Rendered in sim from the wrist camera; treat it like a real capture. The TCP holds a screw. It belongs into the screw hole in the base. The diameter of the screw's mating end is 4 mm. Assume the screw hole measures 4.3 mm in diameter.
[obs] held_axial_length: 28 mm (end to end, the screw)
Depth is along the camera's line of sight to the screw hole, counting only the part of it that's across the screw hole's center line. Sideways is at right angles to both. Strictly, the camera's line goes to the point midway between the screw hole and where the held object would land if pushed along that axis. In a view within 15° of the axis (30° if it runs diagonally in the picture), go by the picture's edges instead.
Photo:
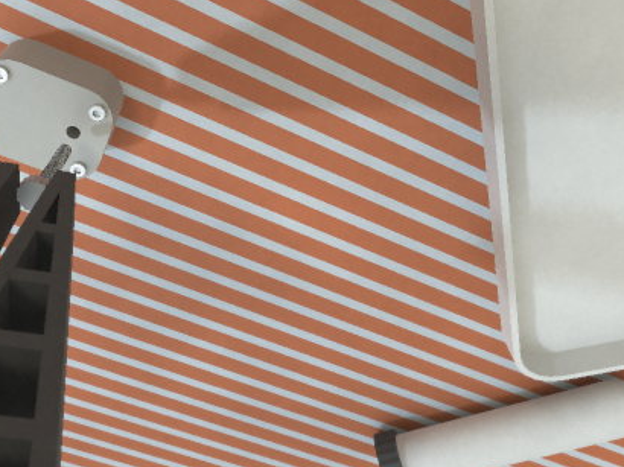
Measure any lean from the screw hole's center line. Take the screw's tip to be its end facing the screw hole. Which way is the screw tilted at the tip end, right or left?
Right
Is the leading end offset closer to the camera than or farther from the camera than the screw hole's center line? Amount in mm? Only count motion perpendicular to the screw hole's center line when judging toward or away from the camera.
0.6 mm farther
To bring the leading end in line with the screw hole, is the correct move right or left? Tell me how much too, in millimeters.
0.4 mm left
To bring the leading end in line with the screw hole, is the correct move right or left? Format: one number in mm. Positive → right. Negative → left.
-0.4
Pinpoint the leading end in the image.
[65, 149]
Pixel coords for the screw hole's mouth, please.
[73, 132]
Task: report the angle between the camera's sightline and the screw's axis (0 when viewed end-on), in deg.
32
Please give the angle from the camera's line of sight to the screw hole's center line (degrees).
30
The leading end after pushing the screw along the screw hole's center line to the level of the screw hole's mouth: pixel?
[73, 134]
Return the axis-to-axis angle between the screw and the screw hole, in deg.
2
